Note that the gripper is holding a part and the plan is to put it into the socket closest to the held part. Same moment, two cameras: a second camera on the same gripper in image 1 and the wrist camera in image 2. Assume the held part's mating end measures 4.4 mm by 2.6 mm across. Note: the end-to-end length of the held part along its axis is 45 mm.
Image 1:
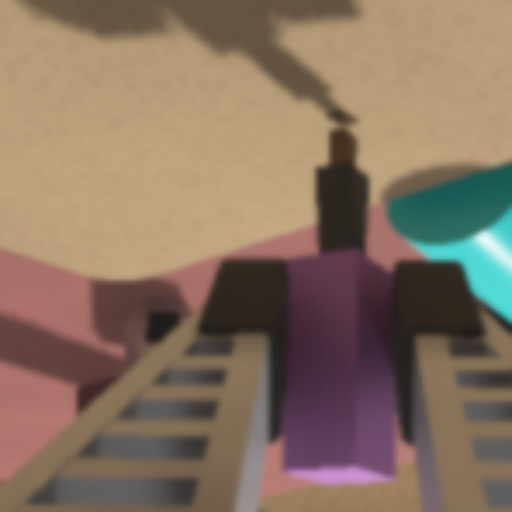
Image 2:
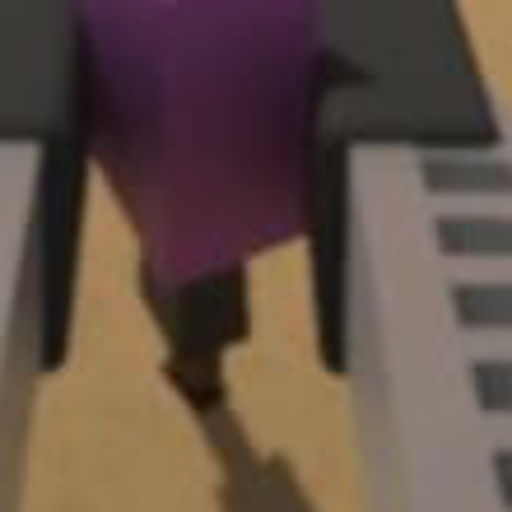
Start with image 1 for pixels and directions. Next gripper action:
Swing the part's tail end 3° right and 4° closer to the camera, pivoting on its tip. Roll it 11° counterclockwise, as seen from its tail end. Then push it straight in.
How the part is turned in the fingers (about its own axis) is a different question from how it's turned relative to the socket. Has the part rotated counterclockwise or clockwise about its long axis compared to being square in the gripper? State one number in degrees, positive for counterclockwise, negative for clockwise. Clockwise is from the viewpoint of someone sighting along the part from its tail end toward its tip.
25
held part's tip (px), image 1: [343, 133]
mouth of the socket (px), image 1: [342, 118]
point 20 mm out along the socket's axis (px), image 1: [349, 257]
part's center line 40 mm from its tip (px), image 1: [340, 436]
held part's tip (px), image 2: [193, 360]
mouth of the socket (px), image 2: [195, 378]
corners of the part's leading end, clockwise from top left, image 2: [162, 342], [196, 328], [224, 379], [189, 393]
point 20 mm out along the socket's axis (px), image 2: [178, 212]
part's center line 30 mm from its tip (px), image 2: [195, 67]
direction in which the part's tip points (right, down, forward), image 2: [-0.01, 0.74, 0.67]
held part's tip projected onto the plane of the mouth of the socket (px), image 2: [195, 378]
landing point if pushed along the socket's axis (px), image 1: [342, 118]
